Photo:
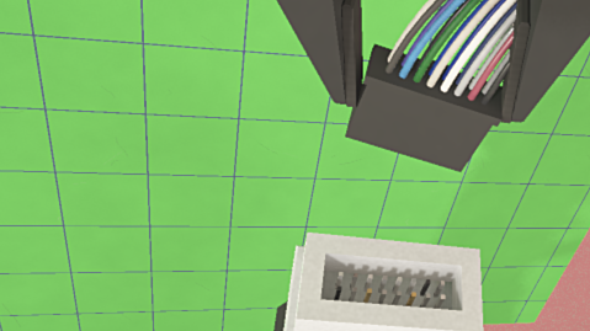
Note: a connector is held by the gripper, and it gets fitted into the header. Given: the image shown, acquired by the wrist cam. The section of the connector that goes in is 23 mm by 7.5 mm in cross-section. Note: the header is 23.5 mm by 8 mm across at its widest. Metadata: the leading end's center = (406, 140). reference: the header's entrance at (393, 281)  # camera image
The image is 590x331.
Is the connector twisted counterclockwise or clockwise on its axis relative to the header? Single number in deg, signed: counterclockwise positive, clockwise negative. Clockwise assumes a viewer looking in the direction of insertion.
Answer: -7.3

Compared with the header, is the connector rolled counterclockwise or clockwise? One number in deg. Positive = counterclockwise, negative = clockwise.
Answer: -7.3

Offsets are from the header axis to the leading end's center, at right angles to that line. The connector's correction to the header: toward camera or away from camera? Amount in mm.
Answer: Toward camera, 26.7 mm.

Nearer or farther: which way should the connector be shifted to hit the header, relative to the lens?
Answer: Nearer

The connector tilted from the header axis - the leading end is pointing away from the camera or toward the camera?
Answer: toward

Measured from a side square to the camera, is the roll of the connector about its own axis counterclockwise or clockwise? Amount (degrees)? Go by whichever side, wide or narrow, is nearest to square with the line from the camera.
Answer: counterclockwise, 14.2 degrees

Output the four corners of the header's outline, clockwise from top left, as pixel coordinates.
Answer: (325, 253), (461, 265), (462, 310), (320, 299)

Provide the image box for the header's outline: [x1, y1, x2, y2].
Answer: [320, 253, 462, 310]

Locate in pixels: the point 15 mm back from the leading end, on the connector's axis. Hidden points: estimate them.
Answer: (432, 91)

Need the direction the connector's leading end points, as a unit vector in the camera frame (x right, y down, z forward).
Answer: [-0.35, 0.63, 0.69]

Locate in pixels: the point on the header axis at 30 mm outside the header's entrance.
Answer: (432, 192)

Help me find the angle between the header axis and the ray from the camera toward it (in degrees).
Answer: 24.7 degrees

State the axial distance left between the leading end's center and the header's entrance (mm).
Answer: 1.6 mm

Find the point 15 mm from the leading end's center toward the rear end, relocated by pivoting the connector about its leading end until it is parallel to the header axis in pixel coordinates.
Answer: (422, 92)

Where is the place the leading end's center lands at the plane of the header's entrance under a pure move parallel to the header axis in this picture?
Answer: (404, 145)
